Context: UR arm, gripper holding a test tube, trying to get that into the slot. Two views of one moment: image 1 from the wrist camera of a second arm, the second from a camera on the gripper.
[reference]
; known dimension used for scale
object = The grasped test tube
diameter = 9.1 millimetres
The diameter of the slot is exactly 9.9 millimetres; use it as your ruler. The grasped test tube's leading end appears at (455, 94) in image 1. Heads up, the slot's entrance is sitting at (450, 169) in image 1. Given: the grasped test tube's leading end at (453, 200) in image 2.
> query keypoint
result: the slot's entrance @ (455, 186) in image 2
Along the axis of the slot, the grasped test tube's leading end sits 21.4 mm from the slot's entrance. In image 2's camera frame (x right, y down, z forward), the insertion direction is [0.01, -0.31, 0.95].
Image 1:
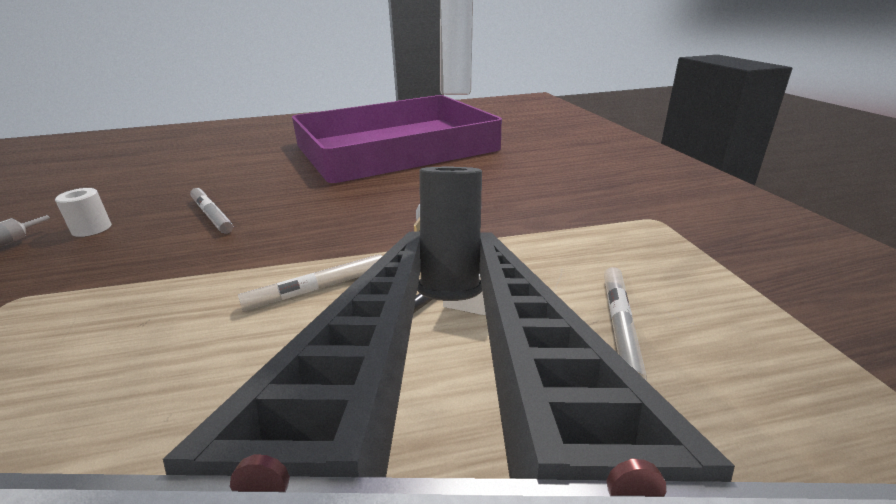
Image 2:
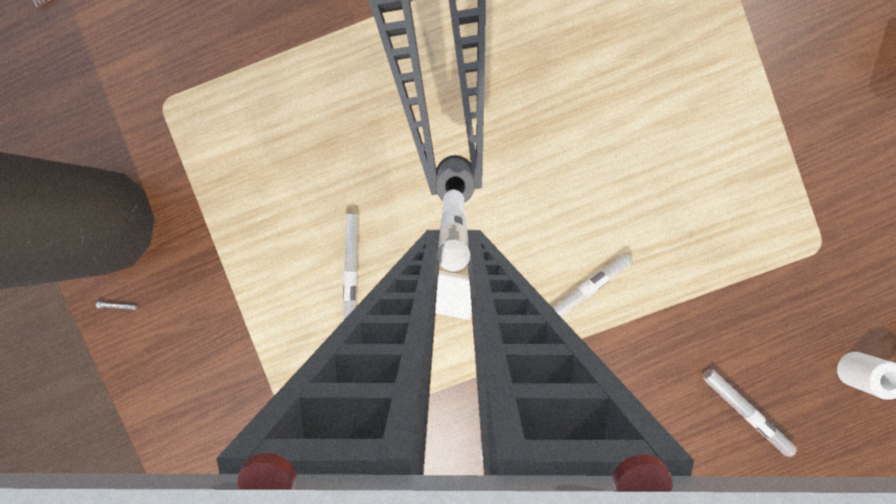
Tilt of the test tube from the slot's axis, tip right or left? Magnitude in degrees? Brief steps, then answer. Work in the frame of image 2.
Tip at (453, 200)
50 mm back along its center line: (453, 230)
If it were straight, that would be at (453, 230)
The difference has a component of 0.0 px right
At about 3.02 px/mm, that's 0.0 / 3.02 = 0.0 mm
Its tail end leans asin(0.0 / 50) = 0° that way
Answer: 0°
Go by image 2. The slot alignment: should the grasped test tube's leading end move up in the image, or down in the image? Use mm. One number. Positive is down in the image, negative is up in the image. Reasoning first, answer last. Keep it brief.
Tip at (453, 200), slot at (455, 186)
Gap along the axis ≈ 21.4 mm
Pushed straight in, it lands at (453, 191)
Its miss has a component of 4.5 px down in the image
Scale that way ≈ 2.09 px/mm
Offset = 4.5 / 2.09 = 2.2 mm
Answer: -2.2
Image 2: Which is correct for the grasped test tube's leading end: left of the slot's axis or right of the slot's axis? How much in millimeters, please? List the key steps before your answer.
Tip at (453, 200), slot at (455, 186)
Gap along the axis ≈ 21.4 mm
Pushed straight in, it lands at (453, 191)
Its miss has a component of 1.7 px left
Scale that way ≈ 2.1 px/mm
Offset = 1.7 / 2.1 = 0.8 mm
Answer: Left, 0.8 mm
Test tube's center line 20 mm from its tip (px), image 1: (456, 18)
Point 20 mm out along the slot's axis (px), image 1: (451, 98)
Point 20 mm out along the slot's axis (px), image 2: (455, 194)
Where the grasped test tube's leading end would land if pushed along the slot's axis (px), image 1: (454, 168)
